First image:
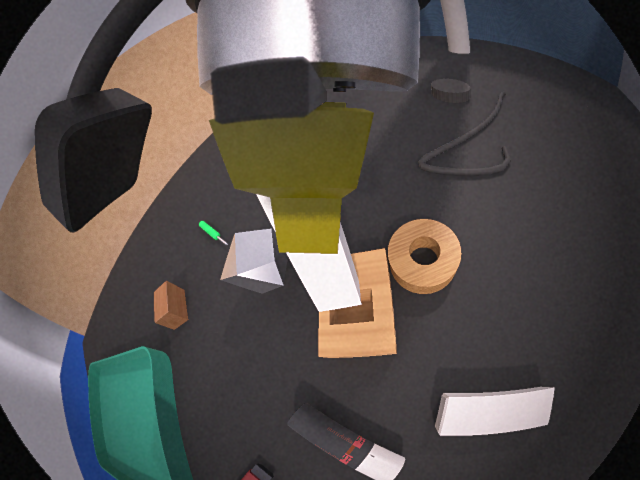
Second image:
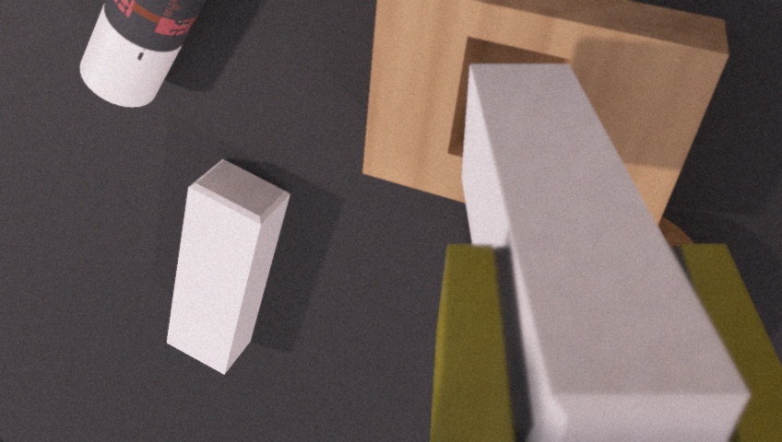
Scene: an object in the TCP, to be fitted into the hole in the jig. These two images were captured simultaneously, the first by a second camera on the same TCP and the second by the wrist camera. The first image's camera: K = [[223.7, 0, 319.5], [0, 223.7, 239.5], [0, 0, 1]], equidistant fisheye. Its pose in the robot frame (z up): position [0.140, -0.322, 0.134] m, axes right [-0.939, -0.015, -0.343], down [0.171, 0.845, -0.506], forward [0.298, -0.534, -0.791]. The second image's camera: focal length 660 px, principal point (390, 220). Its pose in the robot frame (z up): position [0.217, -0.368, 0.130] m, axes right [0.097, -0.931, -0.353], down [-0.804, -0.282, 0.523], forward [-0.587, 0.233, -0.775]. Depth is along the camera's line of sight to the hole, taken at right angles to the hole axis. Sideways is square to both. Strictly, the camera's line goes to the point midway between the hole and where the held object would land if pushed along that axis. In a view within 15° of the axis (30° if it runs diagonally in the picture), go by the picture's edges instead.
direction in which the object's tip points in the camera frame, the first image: [0.31, 0.77, 0.55]

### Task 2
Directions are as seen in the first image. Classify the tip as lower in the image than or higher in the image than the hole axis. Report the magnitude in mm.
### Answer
higher, 3 mm
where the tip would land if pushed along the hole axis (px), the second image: (522, 97)

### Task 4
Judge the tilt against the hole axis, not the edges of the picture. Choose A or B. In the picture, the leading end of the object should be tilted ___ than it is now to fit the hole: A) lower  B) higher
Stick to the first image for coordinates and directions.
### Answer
B

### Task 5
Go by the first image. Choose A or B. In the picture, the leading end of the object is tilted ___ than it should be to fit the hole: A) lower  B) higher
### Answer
A
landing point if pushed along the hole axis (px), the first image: (345, 302)
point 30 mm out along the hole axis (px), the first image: (334, 289)
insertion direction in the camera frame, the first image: [0.34, 0.51, 0.79]

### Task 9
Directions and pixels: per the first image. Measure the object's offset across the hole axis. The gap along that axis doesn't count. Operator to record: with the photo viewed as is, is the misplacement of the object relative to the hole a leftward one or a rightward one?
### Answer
Leftward

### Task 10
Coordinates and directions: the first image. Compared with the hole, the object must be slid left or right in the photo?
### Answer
Right
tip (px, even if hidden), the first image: (340, 297)
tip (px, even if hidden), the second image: (511, 120)
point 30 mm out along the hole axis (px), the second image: (460, 189)

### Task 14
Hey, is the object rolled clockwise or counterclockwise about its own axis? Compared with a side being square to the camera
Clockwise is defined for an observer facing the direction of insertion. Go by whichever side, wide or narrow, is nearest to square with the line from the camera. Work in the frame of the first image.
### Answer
clockwise
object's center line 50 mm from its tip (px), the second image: (580, 340)
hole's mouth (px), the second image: (504, 110)
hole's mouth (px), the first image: (350, 306)

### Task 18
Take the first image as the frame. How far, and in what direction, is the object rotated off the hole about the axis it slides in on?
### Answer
6 degrees counterclockwise
